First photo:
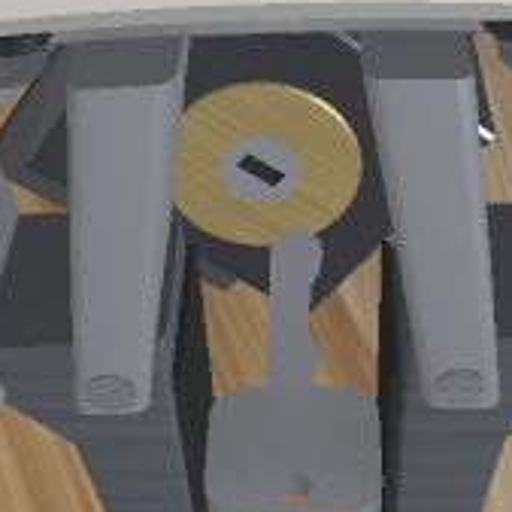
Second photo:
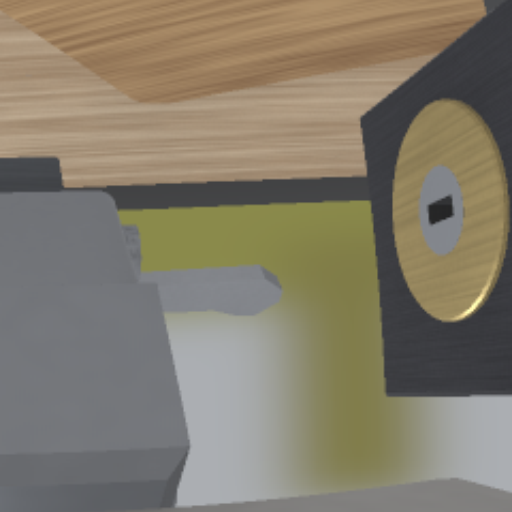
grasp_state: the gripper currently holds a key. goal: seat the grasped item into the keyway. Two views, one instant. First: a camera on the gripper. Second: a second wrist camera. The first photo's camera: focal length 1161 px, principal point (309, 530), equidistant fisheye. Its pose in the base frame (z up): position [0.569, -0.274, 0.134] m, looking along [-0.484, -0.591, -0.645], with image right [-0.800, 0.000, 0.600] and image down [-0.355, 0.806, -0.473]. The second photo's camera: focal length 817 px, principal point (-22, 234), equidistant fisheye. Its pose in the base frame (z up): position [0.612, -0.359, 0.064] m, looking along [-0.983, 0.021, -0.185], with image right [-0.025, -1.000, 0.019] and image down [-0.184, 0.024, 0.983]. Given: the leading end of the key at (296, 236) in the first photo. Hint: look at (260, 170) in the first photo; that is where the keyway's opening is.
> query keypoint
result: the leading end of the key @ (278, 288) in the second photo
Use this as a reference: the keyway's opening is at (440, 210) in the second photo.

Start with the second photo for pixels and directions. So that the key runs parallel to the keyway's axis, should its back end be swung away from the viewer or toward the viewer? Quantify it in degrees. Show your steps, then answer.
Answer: Tip at (278, 288)
10 mm back along its center line: (206, 294)
If it were straight, that would be at (205, 291)
The difference has a component of 0.6 px toward the viewer
At about 1.98 px/mm, that's 0.6 / 1.98 = 0.3 mm
Its back end leans asin(0.3 / 10) = 2° that way, so its tip points away from the viewer
Answer: 2 deg away
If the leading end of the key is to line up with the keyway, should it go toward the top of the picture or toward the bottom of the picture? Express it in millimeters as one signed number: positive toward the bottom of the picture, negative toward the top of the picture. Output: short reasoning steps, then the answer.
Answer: Tip at (278, 288), keyway at (440, 210)
Gap along the axis ≈ 26.6 mm
Pushed straight in, it lands at (448, 280)
Its miss has a component of 70.8 px toward the bottom of the picture
Scale that way ≈ 7.11 px/mm
Offset = 70.8 / 7.11 = 10.0 mm
Answer: -10.0
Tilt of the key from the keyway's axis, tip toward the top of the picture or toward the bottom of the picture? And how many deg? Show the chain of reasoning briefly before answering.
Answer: Tip at (278, 288)
10 mm back along its center line: (206, 294)
If it were straight, that would be at (205, 291)
The difference has a component of 2.3 px toward the bottom of the picture
At about 7.79 px/mm, that's 2.3 / 7.79 = 0.3 mm
Its back end leans asin(0.3 / 10) = 2° that way, so its tip points toward the top of the picture
Answer: 2 deg up
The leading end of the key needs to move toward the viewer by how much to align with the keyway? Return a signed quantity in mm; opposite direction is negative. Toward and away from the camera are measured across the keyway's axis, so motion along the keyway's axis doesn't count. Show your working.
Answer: The second photo: tip at (278, 288), keyway at (440, 210)
The first photo: tip at (296, 236), keyway at (260, 170)
Let g be the gap along the axis, d the offset away from the second photo's camera, and s the offset downward in the second photo
s ≈ 10.0 mm
In the second photo it looks 21.6 mm out along the axis: 0.86 g + 0.52 d - 0.02 s = 21.6
In the first photo it looks 5.3 mm across the axis (right is positive): 0.74 d + 0.67 s = 5.3
Solving: g = 26.5 mm, d = -1.9 mm
Answer: -1.9
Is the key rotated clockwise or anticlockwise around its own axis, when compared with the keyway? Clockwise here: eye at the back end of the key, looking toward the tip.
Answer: anticlockwise
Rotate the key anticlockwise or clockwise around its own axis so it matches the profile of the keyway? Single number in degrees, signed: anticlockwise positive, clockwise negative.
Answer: -38
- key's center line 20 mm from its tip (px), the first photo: (295, 334)
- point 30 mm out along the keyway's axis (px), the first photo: (254, 298)
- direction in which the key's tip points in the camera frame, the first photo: [0.00, -0.78, 0.63]
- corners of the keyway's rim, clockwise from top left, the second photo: (427, 205), (451, 194), (454, 215), (429, 225)
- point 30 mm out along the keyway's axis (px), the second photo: (247, 213)
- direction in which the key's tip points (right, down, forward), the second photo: [1.00, -0.05, 0.01]
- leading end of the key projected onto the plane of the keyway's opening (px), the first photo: (298, 126)
